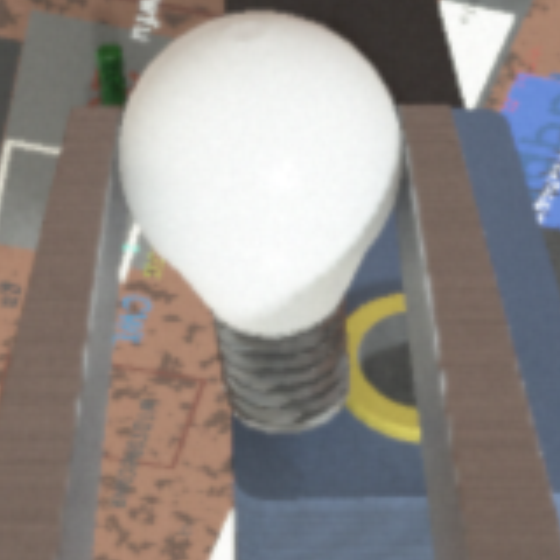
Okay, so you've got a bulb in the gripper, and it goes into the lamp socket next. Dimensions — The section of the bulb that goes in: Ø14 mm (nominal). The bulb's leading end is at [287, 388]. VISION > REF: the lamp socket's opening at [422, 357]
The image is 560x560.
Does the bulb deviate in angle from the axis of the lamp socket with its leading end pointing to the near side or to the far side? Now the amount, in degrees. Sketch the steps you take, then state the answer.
If it were straight, the bulb would be seen about 41° from end-on
It's seen about 46° from end-on
Its tail end leans 46 - 41 = 5° to the far side, so its leading end points to the near side
Answer: near side, 5°
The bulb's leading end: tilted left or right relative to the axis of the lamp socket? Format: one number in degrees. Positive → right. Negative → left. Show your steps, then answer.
Leading end at [287, 388]
30 mm back along its center line: [260, 157]
If it were straight, that would be at [284, 175]
The difference has a component of 26.3 px left
At about 10.48 px/mm, that's 26.3 / 10.48 = 2.5 mm
Its tail end leans asin(2.5 / 30) = 5° that way, so its leading end points right
Answer: +5
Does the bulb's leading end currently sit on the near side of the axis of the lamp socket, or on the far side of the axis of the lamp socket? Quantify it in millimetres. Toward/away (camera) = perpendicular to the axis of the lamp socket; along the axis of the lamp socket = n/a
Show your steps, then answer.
Leading end at [287, 388], lamp socket at [422, 357]
Gap along the axis ≈ 2.0 mm
Pushed straight in, it lands at [287, 401]
Its miss has a component of 51.2 px to the near side
Scale that way ≈ 7.09 px/mm
Offset = 51.2 / 7.09 = 7.2 mm
Answer: near side, 7.2 mm
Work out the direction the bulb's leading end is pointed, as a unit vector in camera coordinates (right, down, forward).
[0.12, 0.87, 0.48]
